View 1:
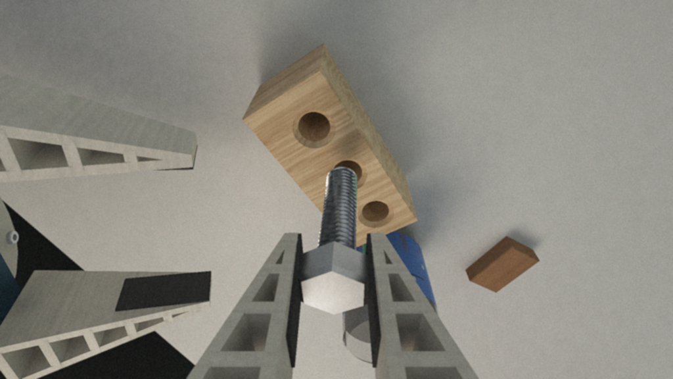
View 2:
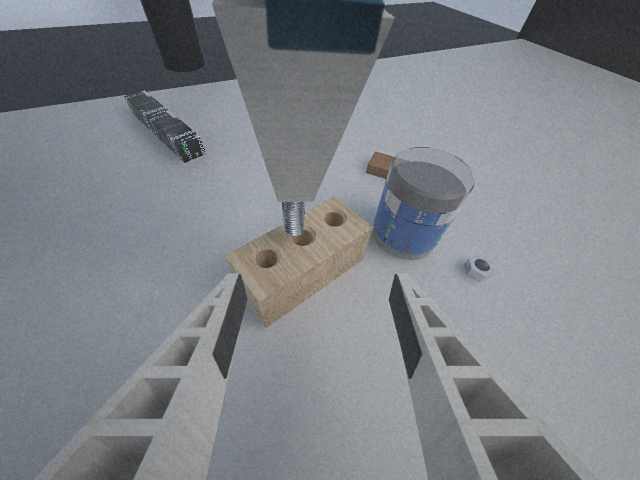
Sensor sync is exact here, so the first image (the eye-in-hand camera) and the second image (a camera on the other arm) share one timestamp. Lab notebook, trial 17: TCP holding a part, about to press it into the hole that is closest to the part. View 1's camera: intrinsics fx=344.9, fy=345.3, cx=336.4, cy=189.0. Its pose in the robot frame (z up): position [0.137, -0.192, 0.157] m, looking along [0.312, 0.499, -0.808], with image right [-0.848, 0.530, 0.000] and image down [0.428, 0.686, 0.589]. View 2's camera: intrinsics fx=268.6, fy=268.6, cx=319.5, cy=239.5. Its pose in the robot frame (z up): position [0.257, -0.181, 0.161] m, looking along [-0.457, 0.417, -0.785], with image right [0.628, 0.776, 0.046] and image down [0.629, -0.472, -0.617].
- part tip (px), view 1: (342, 178)
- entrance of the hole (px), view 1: (347, 175)
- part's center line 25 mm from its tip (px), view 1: (338, 222)
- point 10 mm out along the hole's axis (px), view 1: (348, 189)
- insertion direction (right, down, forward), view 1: [0.00, -0.59, 0.81]
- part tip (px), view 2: (293, 228)
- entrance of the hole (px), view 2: (302, 235)
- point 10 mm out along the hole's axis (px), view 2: (302, 224)
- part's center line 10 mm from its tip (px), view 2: (293, 216)
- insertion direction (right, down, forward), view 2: [-0.05, 0.62, 0.79]
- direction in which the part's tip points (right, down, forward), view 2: [-0.08, 0.57, 0.82]
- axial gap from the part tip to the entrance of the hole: 10 mm
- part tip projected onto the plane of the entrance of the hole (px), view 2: (294, 239)
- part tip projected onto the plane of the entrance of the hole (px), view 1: (342, 165)
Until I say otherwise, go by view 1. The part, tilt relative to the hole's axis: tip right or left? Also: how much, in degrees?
3° right
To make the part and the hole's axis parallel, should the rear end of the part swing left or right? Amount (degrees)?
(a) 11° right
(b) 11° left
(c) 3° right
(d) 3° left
c
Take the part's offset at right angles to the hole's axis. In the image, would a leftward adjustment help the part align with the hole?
No
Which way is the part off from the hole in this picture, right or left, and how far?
Left, 2 mm
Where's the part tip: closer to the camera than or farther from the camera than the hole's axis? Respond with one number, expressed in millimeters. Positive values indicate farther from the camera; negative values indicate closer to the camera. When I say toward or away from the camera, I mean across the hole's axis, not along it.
-5
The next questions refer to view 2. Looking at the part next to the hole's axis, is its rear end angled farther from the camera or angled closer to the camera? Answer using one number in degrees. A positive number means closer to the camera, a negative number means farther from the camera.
3
